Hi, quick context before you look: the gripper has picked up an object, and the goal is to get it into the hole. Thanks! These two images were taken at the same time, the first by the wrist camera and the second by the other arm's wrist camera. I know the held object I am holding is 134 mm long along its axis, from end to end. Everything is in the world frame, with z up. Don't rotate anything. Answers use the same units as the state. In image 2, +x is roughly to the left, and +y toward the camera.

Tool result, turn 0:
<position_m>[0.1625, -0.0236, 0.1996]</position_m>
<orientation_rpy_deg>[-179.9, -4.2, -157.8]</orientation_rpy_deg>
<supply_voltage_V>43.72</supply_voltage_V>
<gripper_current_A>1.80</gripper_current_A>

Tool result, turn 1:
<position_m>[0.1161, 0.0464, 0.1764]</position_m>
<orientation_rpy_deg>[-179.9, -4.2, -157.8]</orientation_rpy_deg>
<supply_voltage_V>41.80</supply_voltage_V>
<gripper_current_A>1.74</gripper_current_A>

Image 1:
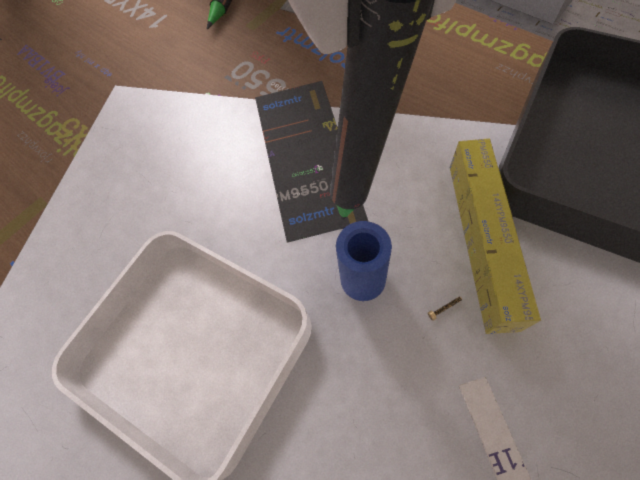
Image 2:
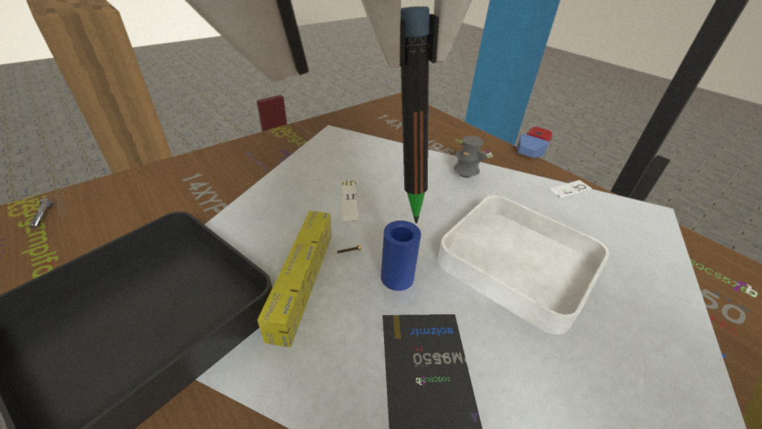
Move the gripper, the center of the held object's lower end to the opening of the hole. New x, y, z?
[0.1251, 0.0387, 0.1587]

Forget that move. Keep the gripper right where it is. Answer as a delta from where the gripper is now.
[0.0000, 0.0000, 0.0000]
